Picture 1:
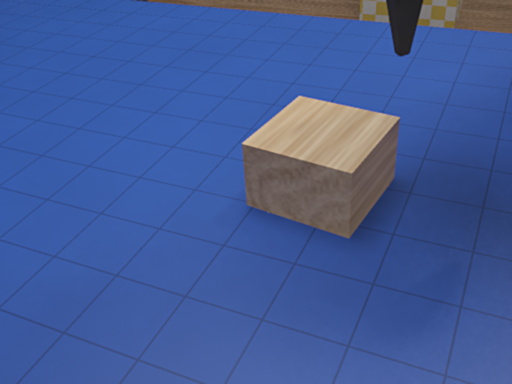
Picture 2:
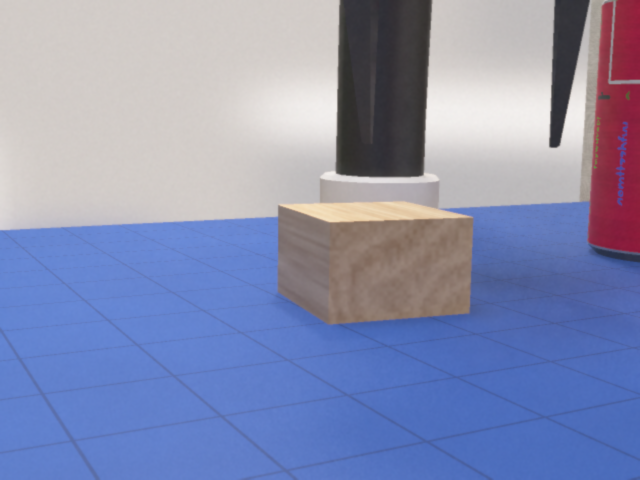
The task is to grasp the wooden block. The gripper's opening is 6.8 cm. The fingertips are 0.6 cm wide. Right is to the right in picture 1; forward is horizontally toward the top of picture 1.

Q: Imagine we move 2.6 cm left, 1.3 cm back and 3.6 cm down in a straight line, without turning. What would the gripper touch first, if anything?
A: The wooden block
